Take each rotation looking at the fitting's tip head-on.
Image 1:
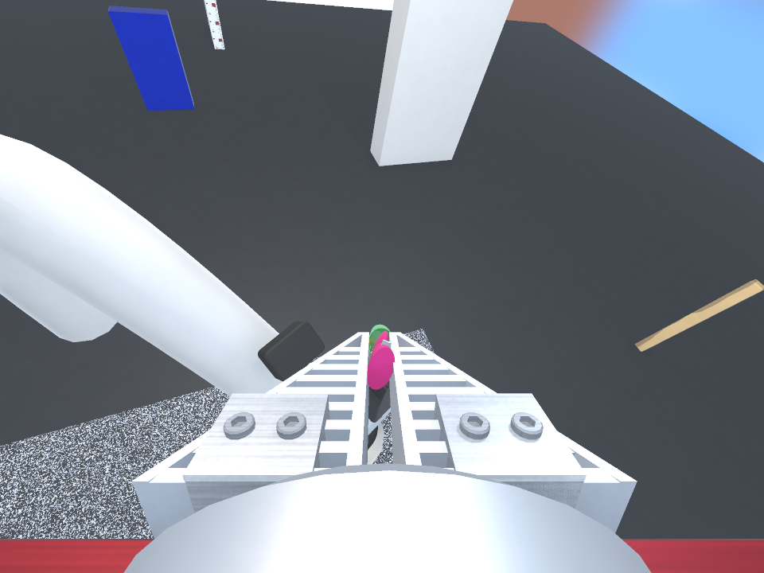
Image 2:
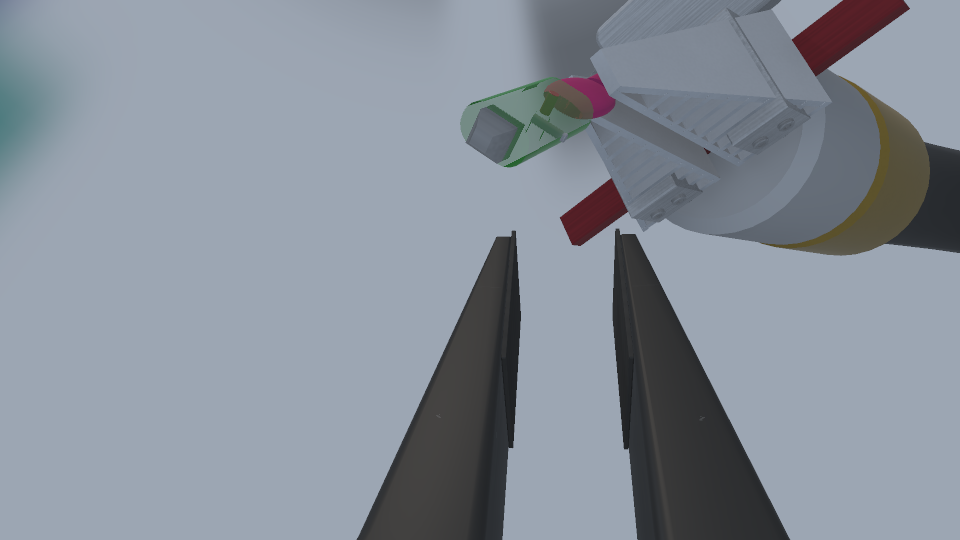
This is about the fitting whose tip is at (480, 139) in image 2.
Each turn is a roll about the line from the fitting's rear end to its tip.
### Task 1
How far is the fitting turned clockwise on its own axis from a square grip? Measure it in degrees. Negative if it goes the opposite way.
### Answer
-20.9
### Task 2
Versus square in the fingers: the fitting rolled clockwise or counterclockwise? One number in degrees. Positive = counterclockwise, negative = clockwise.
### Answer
20.9
